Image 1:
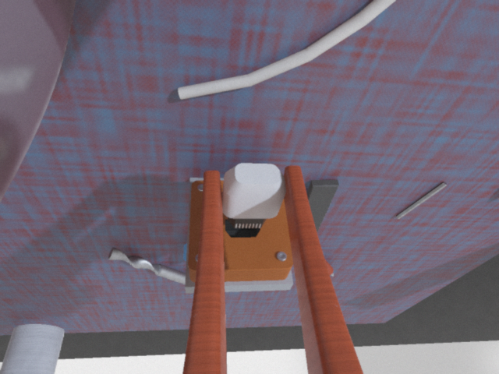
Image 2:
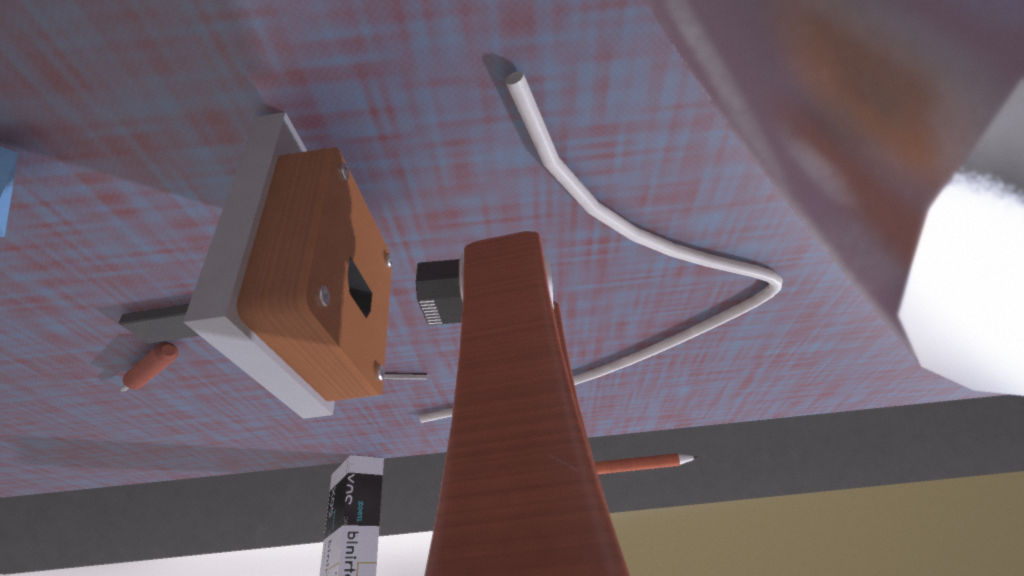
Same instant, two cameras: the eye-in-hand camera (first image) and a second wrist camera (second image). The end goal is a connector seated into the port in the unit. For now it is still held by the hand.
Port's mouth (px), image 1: [242, 228]
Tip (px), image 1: [246, 218]
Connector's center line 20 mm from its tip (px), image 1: [252, 193]
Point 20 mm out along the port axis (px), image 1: [246, 205]
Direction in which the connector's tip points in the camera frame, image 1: [-0.12, 0.56, 0.82]
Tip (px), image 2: [423, 297]
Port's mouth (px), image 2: [360, 290]
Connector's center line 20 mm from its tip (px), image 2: [501, 291]
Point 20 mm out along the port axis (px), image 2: [434, 280]
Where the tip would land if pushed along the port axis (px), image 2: [358, 306]
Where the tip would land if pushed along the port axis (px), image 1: [243, 237]

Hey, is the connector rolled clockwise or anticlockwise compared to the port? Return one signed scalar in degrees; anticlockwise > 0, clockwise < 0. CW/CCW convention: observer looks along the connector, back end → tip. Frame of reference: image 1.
0.0

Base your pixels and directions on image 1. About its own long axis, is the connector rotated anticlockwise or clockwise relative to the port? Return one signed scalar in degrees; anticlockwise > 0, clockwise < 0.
0.0

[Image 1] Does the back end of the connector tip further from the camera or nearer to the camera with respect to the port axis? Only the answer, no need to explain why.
Nearer

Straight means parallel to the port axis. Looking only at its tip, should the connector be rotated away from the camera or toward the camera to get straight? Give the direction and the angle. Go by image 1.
Toward the camera, 2.1°

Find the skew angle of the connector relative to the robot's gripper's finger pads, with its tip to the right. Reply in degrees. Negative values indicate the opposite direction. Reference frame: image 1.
-7.7

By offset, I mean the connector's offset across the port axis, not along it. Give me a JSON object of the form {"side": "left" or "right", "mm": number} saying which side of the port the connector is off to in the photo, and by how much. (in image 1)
{"side": "right", "mm": 1.1}

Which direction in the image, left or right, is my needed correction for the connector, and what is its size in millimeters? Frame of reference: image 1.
Left, 1.1 mm

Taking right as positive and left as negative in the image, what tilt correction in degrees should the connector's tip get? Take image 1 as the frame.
1.9°

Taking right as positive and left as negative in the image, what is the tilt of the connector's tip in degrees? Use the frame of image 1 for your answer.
-1.9°

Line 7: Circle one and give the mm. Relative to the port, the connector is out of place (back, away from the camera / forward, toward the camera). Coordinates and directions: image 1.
Forward, toward the camera, 4.7 mm

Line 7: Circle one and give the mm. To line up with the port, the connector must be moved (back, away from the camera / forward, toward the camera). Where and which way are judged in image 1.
Back, away from the camera, 4.7 mm

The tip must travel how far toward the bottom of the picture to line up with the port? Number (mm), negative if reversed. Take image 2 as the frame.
-4.0
